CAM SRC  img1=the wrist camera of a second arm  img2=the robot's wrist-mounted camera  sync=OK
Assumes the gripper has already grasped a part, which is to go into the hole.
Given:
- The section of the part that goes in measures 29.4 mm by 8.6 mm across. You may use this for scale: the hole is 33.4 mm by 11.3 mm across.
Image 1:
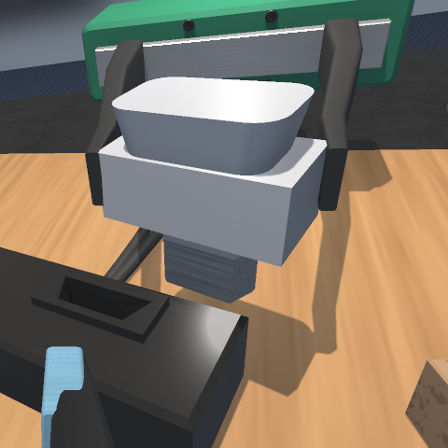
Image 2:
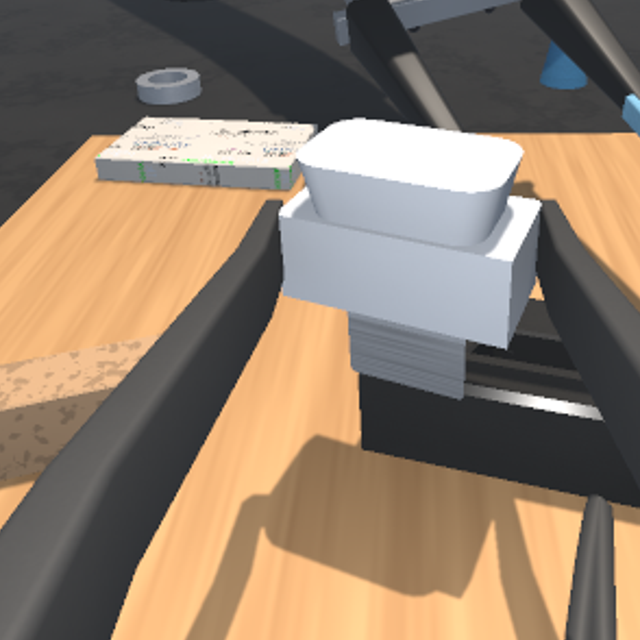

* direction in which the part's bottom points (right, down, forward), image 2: [0.01, 0.89, 0.46]
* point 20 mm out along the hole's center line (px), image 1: [90, 246]
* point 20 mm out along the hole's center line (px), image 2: [542, 283]
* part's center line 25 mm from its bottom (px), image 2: [411, 290]
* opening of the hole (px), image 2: [537, 348]
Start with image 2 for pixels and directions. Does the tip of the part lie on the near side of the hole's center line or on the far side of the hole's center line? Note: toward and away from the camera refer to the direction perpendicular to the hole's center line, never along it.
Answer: near side
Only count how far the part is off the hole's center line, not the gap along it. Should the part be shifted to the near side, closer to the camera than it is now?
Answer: No
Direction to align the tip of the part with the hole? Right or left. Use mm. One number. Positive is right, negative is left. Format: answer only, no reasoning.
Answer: 31.1
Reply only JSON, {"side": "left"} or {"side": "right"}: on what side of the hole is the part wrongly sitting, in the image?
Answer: {"side": "left"}
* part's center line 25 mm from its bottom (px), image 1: [204, 218]
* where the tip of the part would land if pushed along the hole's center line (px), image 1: [203, 285]
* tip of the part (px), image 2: [412, 374]
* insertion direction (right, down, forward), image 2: [0.01, 0.89, 0.46]
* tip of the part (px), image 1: [203, 285]
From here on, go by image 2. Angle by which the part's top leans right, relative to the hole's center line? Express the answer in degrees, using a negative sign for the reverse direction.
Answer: 0.0
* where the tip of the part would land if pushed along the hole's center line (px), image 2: [412, 375]
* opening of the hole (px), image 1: [97, 296]
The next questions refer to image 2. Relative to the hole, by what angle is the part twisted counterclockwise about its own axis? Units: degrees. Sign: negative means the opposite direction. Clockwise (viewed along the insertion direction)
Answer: -6.1
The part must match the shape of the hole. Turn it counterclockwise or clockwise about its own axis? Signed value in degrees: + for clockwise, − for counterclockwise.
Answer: -6.1
